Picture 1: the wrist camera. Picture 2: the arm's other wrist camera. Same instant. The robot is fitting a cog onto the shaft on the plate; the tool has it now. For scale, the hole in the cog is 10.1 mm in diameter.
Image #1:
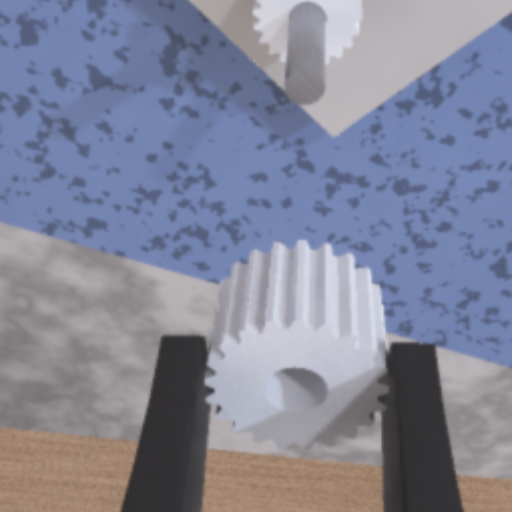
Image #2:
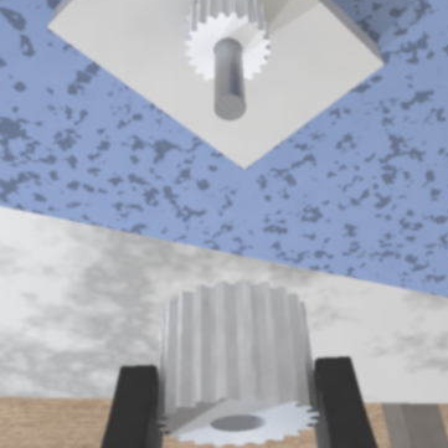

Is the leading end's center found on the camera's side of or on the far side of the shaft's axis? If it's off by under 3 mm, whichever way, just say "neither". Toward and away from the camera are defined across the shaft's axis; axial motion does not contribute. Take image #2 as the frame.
neither

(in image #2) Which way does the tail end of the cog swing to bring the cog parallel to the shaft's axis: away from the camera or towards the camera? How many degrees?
10° towards

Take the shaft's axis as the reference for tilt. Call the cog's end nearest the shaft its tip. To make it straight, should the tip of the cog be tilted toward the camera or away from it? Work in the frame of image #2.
The tip should be tilted 10° away from the camera.
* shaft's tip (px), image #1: [304, 87]
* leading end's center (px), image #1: [299, 307]
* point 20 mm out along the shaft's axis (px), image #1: [302, 138]
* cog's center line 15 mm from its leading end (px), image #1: [297, 366]
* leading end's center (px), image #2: [234, 313]
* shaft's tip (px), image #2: [230, 108]
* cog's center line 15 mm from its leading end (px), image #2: [237, 391]
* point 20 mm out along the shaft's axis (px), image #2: [231, 152]
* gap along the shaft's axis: 69.4 mm
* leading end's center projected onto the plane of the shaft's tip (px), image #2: [227, 108]
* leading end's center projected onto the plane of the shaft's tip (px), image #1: [307, 88]
